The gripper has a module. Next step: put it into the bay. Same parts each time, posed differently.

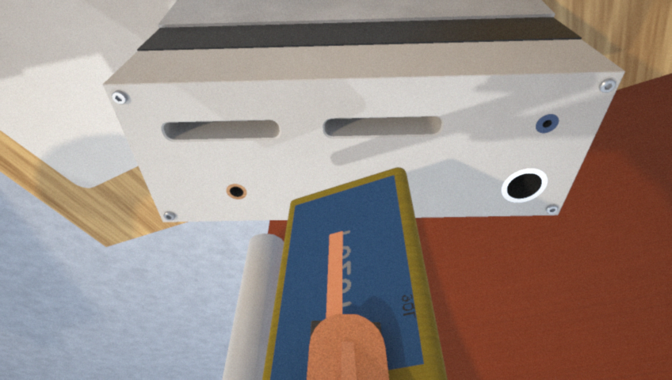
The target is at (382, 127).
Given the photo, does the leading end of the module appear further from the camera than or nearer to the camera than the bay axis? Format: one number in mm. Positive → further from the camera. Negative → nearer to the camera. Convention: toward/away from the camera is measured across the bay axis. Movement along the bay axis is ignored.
12.3
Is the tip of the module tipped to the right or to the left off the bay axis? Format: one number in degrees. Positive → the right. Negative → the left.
1

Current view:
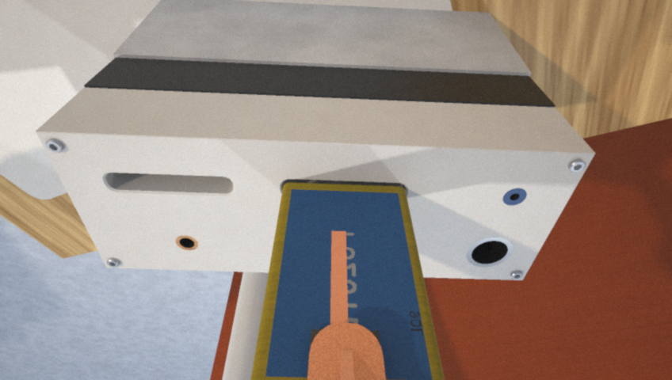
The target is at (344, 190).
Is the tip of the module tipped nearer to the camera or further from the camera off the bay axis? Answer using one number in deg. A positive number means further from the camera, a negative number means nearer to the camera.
0
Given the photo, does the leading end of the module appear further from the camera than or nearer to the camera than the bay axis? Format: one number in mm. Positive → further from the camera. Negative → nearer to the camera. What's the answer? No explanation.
0.0
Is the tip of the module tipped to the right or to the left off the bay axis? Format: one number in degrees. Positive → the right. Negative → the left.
0

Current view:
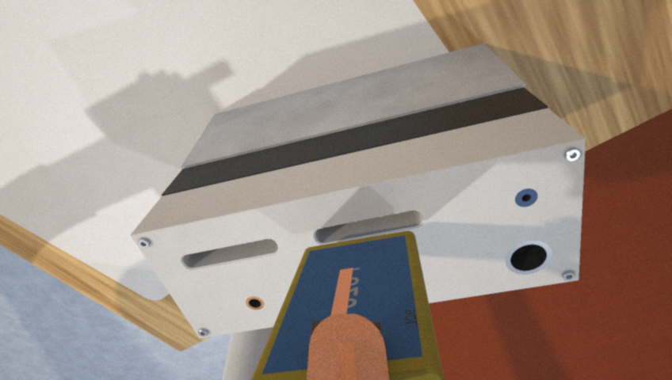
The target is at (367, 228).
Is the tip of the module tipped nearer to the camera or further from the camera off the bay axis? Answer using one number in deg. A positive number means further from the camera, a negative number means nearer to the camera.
14
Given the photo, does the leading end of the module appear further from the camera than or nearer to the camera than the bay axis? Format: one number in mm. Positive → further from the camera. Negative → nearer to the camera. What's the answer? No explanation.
1.3
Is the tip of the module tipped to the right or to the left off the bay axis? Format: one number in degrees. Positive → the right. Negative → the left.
3

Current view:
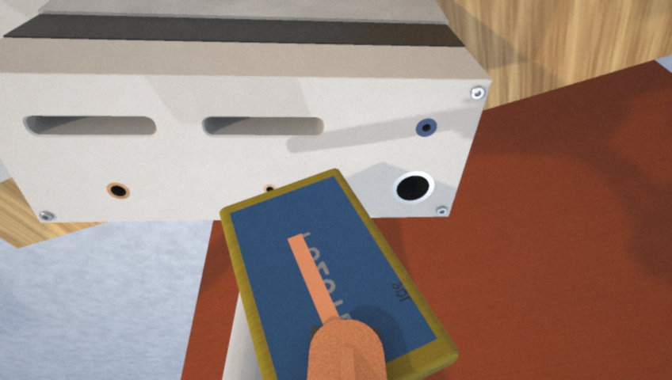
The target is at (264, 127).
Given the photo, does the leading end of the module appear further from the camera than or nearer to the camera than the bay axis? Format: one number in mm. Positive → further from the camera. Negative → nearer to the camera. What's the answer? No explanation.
12.3
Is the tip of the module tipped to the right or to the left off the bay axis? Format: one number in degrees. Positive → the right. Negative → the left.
-18

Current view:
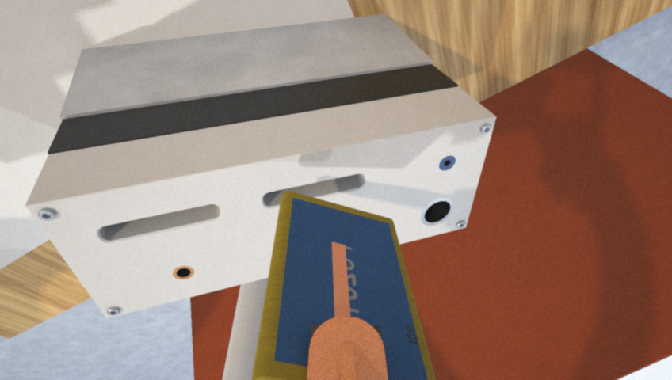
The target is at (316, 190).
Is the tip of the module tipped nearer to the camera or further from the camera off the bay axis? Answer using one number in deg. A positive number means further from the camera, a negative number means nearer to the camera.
12
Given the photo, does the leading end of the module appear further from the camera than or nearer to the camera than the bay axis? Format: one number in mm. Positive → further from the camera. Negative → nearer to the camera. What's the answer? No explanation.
-6.1
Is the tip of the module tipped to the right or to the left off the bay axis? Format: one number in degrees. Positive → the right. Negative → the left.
12

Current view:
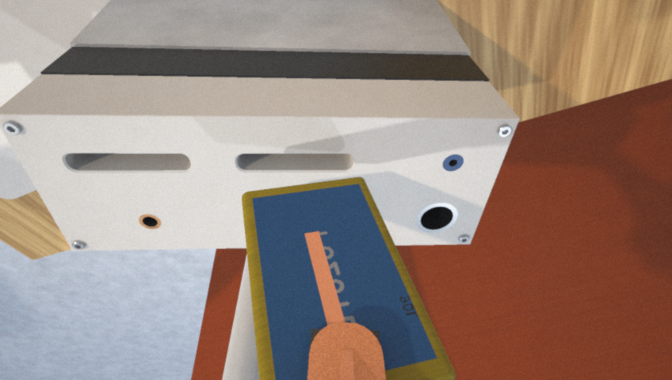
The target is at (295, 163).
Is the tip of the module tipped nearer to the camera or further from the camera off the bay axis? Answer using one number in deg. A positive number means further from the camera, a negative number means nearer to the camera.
0
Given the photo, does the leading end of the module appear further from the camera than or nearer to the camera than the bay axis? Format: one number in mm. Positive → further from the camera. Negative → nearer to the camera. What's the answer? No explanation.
0.0
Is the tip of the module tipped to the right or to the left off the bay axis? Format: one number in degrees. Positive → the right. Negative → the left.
-10

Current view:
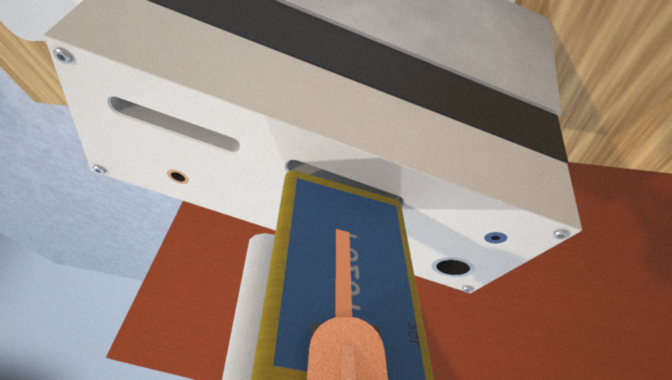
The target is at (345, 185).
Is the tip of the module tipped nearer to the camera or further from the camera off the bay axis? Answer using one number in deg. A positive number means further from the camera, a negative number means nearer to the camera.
14
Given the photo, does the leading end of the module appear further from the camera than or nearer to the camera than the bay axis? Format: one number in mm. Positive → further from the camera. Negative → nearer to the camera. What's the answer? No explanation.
0.0
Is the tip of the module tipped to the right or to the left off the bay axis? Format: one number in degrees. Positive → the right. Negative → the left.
-9

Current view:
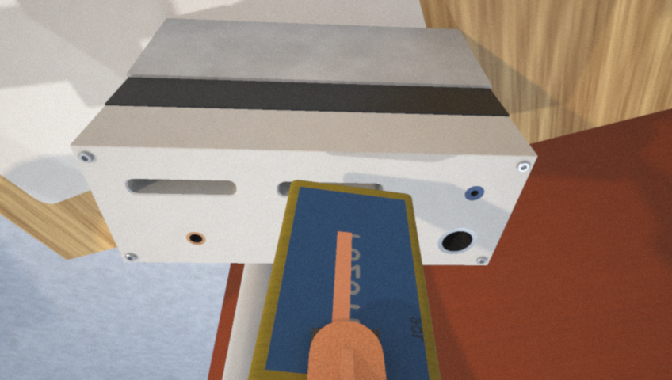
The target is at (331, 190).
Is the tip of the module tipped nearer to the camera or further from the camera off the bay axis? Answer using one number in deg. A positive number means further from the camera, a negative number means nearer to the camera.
1
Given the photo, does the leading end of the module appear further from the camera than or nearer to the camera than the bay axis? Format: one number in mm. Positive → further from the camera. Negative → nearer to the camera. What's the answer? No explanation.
-17.7
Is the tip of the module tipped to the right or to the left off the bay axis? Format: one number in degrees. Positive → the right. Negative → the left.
4
